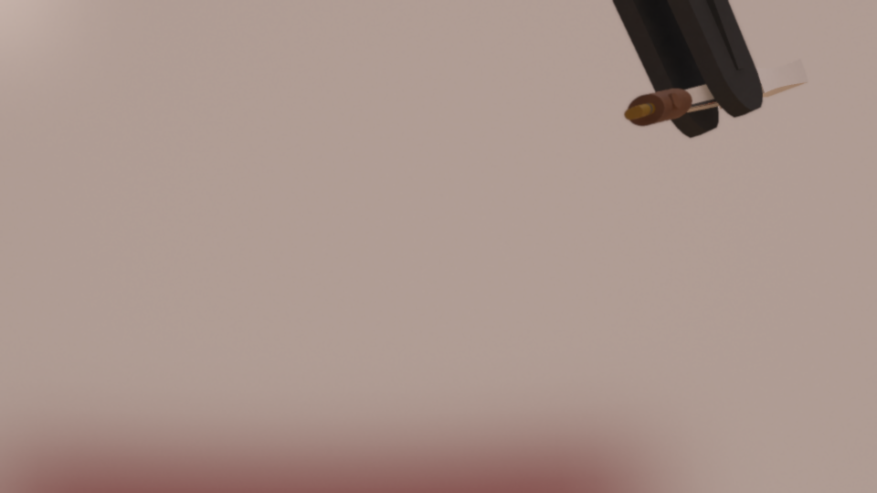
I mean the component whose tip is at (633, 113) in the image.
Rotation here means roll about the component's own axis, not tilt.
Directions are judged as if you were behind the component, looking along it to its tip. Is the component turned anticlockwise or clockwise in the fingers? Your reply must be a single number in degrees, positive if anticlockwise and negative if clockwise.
5
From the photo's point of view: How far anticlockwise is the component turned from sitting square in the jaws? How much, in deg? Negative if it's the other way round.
-5
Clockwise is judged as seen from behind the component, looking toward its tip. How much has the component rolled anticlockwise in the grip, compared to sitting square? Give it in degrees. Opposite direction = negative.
5
